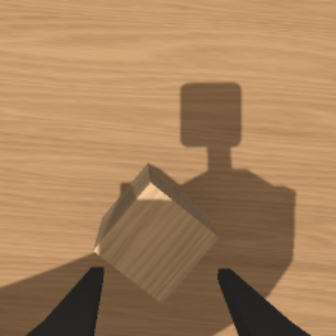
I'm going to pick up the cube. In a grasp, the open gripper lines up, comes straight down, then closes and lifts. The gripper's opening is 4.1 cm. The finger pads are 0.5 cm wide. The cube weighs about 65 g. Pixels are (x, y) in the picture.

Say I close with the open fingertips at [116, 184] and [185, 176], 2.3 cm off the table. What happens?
It slips out as the fingers close.
